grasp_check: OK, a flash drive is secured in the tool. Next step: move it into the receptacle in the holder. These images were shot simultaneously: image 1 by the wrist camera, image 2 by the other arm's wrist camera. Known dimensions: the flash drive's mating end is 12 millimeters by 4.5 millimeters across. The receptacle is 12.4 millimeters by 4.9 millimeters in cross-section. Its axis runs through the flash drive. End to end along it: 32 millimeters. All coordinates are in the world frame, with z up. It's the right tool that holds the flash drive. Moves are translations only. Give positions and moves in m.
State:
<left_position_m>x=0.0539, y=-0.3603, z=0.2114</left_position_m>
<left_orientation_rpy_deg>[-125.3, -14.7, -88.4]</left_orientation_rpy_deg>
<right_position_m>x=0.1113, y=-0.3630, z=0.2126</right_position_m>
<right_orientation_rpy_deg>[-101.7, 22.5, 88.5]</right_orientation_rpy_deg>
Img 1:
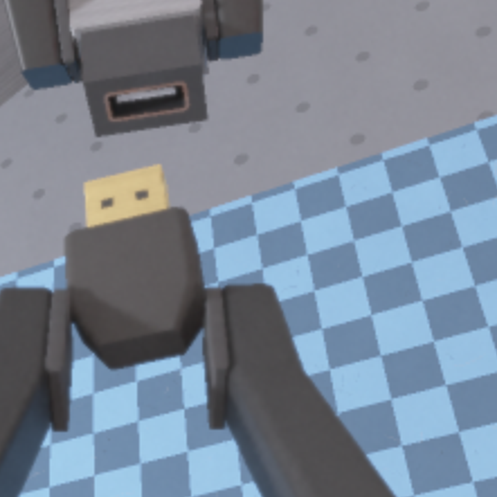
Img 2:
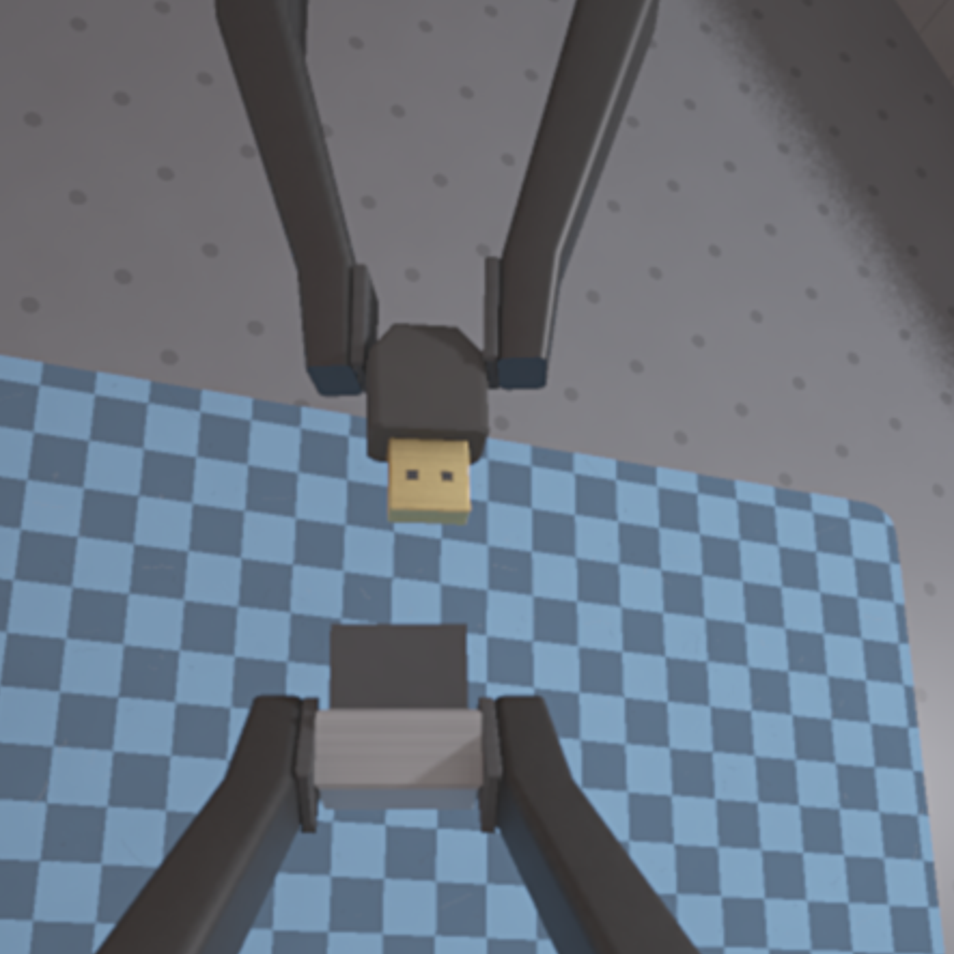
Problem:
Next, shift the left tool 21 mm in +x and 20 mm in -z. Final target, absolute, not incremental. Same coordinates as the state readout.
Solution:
x=0.0749, y=-0.3603, z=0.1914
